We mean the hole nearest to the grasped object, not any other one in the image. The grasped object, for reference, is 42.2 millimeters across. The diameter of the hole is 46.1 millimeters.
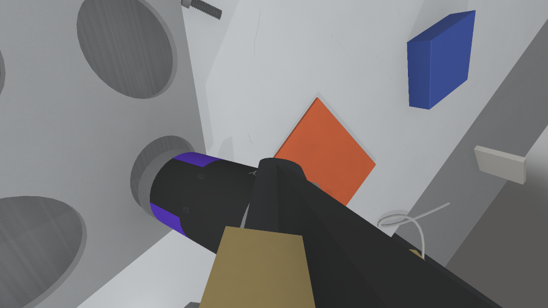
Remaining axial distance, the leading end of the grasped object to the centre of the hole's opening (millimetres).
3 mm
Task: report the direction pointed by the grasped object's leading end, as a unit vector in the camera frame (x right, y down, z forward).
[-0.84, -0.17, 0.51]
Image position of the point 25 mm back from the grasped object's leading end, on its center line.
[201, 194]
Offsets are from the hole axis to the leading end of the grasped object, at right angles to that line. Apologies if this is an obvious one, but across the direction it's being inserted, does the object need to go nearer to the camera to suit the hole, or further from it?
nearer
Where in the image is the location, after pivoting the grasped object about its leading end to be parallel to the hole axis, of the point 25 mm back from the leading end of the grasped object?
[205, 192]
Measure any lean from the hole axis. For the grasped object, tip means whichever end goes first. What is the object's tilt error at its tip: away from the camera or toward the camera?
The tip is off by 6° away from the camera.
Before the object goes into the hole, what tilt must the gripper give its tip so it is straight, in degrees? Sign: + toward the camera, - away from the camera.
+6°
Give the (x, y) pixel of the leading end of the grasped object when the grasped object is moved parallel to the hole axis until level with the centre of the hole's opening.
[170, 182]
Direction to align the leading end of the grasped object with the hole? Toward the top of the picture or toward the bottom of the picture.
up
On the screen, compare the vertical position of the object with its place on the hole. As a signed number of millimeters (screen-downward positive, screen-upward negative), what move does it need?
-5 mm
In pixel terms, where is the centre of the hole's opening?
[169, 173]
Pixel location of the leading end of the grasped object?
[173, 183]
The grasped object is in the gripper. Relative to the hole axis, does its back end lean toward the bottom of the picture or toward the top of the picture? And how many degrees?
3 degrees down
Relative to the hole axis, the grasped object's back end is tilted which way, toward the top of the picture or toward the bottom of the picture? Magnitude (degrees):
3 degrees down
